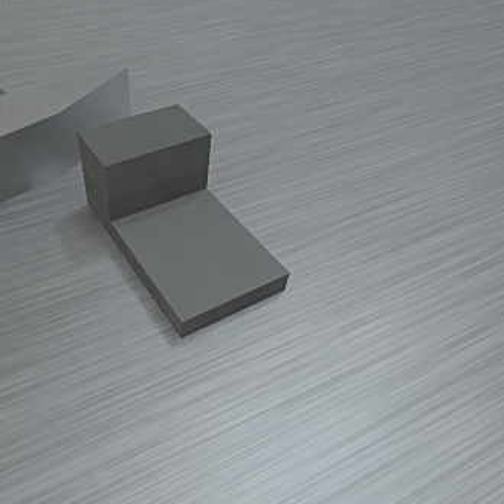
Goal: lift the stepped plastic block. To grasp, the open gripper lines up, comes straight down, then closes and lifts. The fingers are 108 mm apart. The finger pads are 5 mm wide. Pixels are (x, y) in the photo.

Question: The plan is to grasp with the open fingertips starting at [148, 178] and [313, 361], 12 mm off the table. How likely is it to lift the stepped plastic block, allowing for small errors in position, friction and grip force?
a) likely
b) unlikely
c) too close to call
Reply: b
